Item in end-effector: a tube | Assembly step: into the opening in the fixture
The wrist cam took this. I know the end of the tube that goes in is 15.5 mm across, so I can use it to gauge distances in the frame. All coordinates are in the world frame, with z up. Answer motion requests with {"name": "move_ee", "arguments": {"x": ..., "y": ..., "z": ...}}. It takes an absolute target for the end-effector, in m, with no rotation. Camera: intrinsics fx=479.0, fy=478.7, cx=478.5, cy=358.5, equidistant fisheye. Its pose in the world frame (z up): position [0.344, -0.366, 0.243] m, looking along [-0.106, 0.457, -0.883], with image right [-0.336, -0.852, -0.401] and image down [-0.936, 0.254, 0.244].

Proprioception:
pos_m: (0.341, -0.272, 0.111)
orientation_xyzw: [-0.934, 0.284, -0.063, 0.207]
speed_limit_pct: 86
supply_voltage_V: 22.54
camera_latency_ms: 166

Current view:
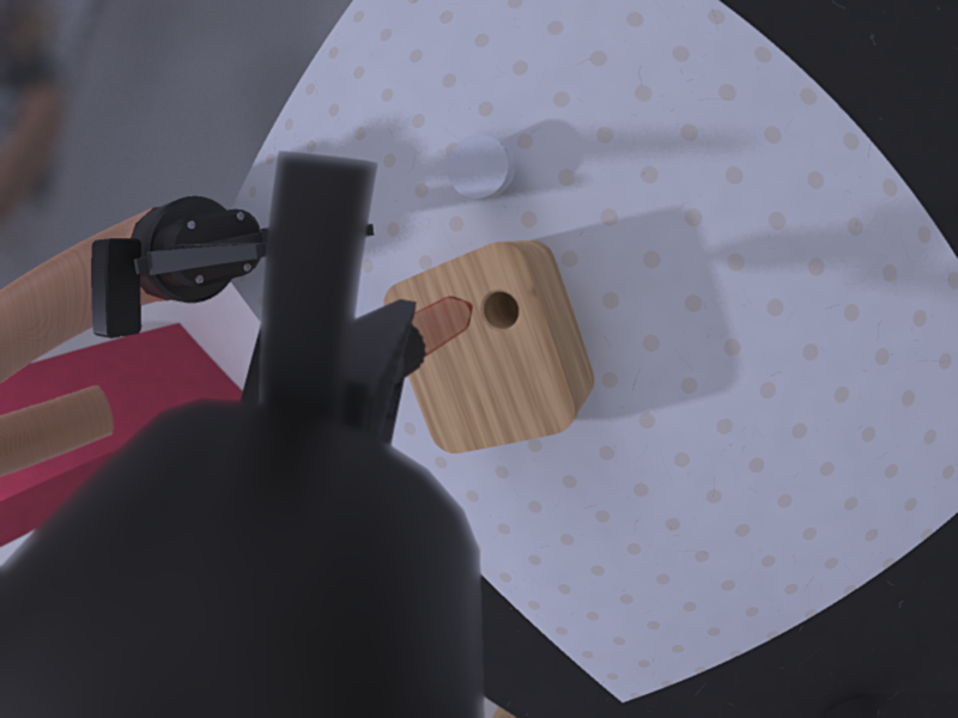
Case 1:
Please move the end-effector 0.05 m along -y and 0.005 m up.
{"name": "move_ee", "arguments": {"x": 0.341, "y": -0.322, "z": 0.116}}
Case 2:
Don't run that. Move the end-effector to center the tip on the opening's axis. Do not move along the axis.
{"name": "move_ee", "arguments": {"x": 0.335, "y": -0.278, "z": 0.111}}
